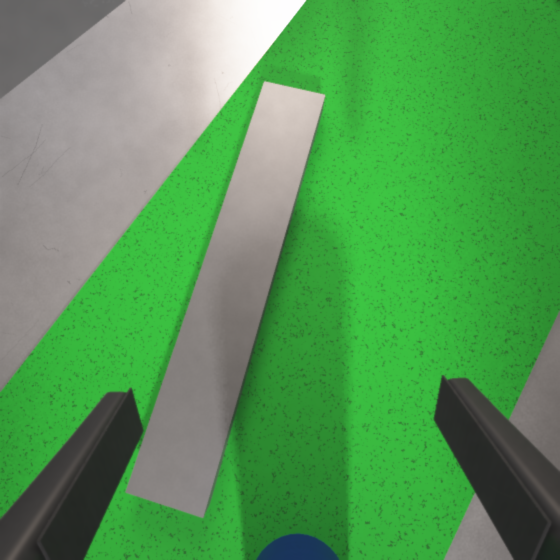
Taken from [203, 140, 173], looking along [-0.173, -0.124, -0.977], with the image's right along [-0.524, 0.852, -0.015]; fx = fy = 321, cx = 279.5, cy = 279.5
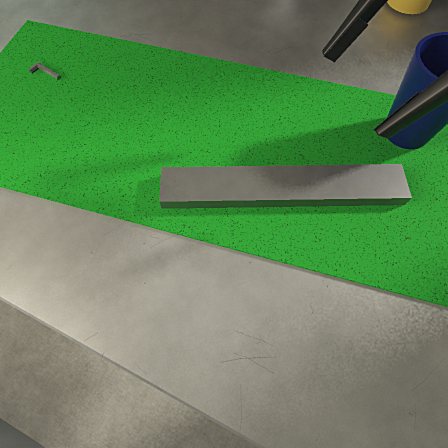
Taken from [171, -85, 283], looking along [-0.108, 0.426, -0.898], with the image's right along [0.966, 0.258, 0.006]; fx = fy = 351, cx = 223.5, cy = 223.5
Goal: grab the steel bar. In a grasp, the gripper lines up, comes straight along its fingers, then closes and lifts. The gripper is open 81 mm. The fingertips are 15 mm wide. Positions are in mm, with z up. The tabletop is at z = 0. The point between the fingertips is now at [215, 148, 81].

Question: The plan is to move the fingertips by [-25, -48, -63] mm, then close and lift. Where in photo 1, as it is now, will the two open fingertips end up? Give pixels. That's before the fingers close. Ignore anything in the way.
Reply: [148, 286] and [311, 279]

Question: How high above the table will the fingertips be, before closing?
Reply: 17 mm

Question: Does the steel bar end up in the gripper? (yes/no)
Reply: no

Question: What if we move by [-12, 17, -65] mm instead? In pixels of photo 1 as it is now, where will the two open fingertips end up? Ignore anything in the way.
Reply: [244, 382] and [417, 376]

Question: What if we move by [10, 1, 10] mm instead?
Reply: [95, 457] and [441, 444]

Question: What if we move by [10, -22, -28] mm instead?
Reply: [108, 387] and [333, 378]

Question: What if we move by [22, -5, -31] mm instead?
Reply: [129, 443] and [357, 434]

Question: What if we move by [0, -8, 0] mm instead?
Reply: [115, 393] and [410, 381]

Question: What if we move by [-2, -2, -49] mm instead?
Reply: [188, 382] and [379, 374]

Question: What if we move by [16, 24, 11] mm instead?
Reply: [162, 544] and [529, 530]
